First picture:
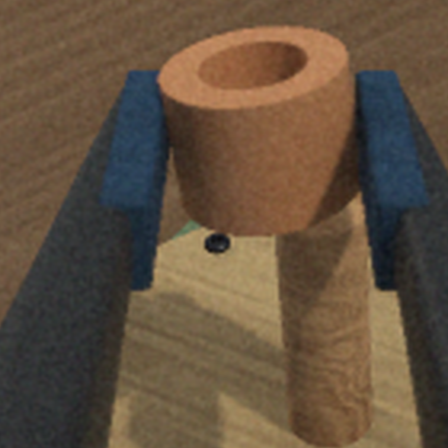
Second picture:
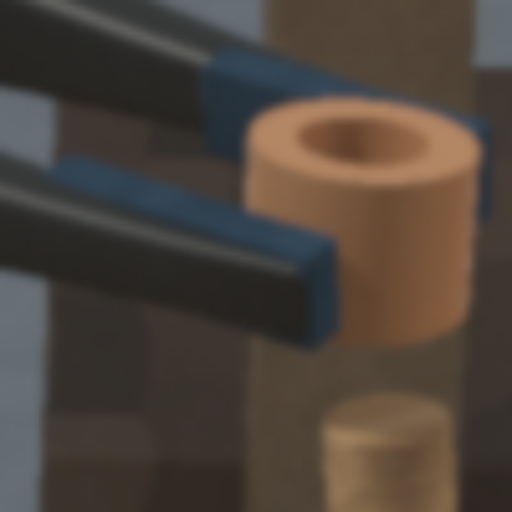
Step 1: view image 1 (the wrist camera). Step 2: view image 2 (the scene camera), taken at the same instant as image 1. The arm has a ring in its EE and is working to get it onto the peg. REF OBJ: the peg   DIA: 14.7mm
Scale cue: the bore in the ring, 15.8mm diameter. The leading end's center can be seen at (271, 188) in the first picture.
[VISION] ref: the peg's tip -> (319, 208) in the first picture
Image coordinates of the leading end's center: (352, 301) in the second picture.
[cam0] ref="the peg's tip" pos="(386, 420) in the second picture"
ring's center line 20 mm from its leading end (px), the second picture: (363, 141)
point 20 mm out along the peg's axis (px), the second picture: (375, 258)
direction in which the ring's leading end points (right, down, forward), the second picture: [-0.05, 0.97, 0.24]
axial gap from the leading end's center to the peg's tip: 10.4 mm
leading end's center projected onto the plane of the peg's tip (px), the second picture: (358, 384)
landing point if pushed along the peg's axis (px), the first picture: (275, 244)
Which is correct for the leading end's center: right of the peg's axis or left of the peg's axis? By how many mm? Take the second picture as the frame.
left, 3.0 mm
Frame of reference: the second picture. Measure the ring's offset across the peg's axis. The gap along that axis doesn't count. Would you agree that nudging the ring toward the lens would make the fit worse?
No
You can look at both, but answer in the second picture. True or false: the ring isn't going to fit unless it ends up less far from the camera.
True
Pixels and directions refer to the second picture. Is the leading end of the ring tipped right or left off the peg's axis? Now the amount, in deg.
left, 7°
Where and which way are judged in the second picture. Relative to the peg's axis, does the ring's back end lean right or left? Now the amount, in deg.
right, 7°
